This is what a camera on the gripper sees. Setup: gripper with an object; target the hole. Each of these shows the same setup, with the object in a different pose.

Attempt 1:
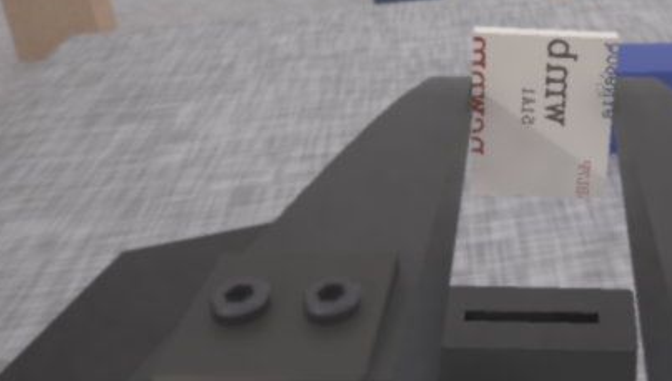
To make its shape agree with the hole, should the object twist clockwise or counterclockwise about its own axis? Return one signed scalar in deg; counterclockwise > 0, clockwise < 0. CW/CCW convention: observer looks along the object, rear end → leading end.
-2
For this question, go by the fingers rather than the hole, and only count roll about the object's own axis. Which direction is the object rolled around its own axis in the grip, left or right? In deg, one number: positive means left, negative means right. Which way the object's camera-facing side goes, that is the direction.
0
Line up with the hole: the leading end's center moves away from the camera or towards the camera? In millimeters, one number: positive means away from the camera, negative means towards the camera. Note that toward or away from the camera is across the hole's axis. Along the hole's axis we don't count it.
-6
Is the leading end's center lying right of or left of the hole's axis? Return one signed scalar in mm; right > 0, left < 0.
1
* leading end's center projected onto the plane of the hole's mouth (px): (537, 293)

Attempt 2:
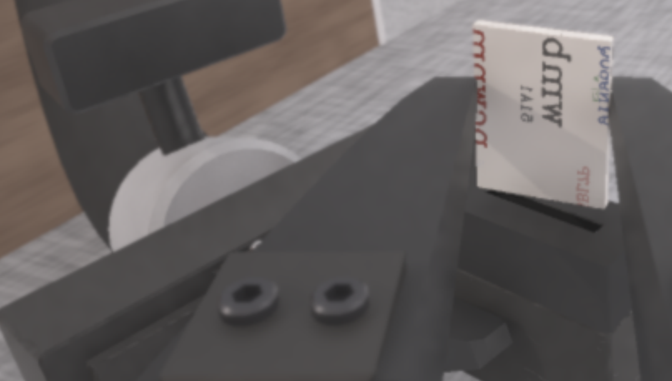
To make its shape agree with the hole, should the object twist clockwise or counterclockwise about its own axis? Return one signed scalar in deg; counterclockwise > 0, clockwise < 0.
-18
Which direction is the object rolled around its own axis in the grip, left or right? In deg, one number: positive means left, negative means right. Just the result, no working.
18
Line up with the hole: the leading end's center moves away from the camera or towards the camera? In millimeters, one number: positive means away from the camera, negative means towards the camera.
0
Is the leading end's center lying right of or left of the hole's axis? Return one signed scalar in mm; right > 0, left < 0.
0
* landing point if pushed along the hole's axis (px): (542, 207)

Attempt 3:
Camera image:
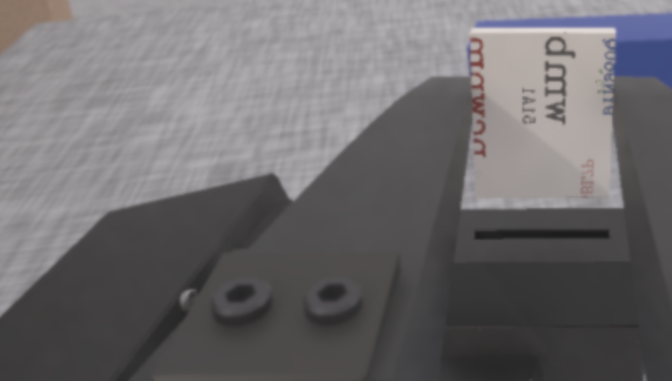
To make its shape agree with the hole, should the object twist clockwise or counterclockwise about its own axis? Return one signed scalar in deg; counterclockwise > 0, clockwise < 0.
0
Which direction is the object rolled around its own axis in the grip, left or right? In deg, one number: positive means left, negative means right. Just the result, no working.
0
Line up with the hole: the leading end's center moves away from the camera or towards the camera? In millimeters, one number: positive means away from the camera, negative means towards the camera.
0
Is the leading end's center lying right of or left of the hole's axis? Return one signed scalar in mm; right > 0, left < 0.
0
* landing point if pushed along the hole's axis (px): (542, 233)

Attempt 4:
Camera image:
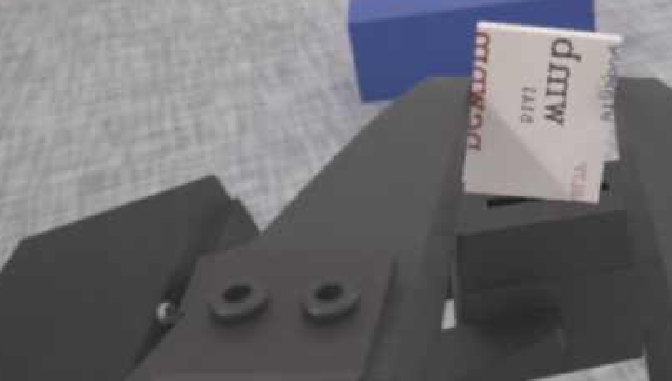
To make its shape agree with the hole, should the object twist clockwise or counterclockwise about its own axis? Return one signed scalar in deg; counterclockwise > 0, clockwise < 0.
13
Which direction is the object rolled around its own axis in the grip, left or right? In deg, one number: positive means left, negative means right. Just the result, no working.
0
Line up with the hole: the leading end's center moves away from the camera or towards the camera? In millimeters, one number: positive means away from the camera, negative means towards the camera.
12
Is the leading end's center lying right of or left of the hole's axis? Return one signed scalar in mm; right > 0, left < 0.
-3
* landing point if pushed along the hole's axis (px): (532, 232)

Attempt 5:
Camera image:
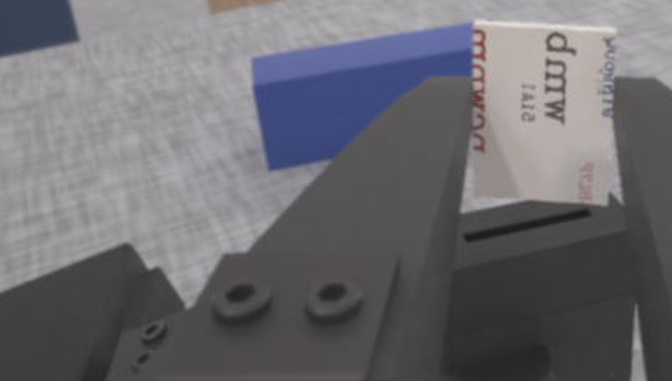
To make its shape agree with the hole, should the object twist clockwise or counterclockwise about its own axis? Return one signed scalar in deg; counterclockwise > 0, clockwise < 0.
28
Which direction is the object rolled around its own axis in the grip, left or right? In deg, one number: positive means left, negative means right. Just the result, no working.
7
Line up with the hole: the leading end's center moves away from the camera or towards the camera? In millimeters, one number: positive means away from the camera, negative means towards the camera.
4
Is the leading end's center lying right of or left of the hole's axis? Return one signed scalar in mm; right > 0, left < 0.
2
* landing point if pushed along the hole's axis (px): (540, 236)

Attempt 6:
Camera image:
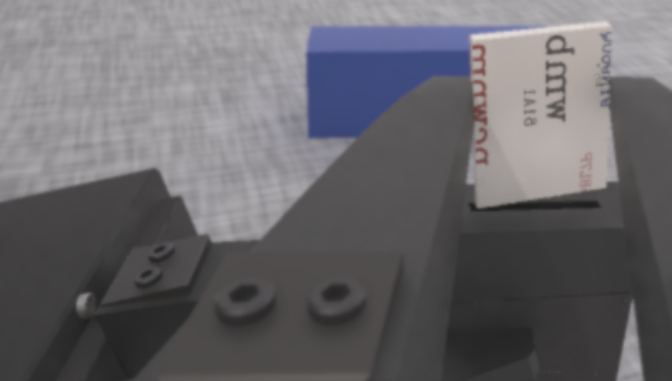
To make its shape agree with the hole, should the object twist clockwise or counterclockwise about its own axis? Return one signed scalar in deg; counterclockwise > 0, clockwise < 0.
-2
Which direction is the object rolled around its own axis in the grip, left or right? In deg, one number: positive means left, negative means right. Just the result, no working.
-16
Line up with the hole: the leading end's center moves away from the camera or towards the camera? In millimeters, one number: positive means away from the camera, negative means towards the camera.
2
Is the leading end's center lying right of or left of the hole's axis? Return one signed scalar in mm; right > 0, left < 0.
1
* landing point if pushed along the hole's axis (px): (539, 211)
